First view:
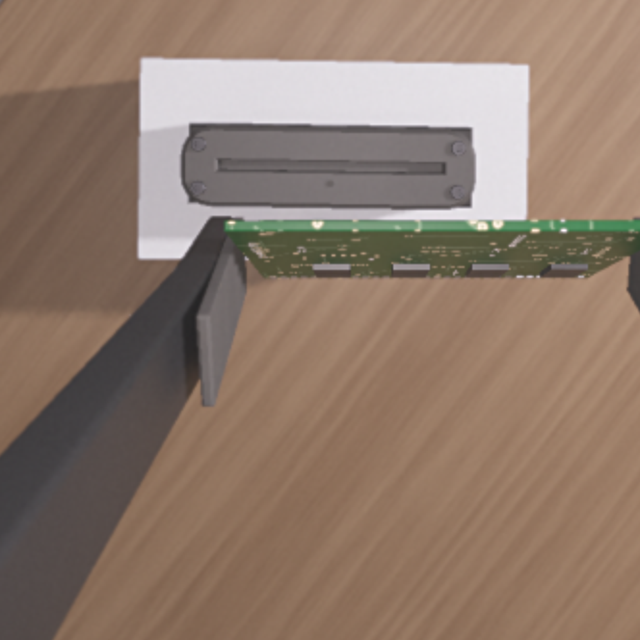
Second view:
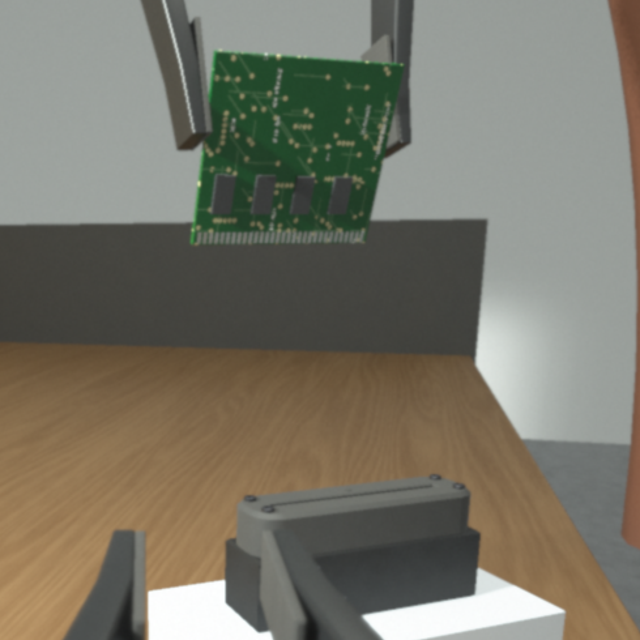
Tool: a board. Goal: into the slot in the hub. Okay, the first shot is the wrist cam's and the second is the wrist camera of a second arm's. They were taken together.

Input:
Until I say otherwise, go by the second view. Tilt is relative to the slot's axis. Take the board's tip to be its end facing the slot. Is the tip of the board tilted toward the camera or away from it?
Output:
away
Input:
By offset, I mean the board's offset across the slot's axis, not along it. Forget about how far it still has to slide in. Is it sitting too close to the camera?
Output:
No
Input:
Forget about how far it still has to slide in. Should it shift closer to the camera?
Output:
Yes
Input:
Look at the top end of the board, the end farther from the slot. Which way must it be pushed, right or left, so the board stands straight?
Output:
Left
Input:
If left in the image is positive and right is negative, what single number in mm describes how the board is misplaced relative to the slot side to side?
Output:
+27.8 mm
